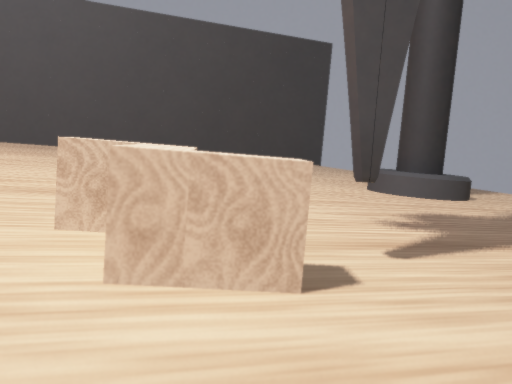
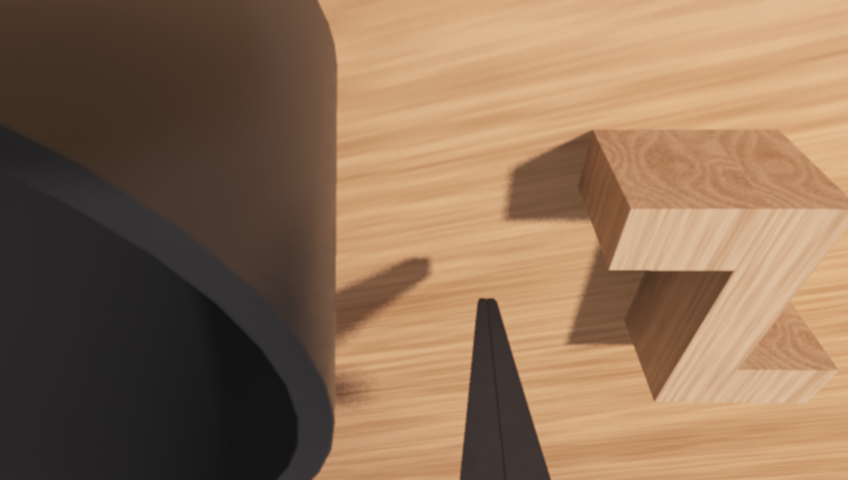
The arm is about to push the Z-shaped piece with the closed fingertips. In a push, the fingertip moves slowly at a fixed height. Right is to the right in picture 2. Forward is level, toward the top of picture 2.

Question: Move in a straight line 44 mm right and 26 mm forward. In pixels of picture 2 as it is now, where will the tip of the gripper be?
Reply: [701, 228]

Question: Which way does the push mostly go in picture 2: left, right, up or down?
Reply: right

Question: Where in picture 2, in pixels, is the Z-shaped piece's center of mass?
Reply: [710, 279]

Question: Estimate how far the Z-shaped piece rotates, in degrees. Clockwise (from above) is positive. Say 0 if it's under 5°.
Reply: 16

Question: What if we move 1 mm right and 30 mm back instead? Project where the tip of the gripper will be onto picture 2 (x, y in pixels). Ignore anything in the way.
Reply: [479, 372]

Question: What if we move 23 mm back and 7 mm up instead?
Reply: [480, 379]

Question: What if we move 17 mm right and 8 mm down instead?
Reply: [549, 282]

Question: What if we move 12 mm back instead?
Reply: [481, 334]

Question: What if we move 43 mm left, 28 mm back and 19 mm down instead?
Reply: [335, 313]
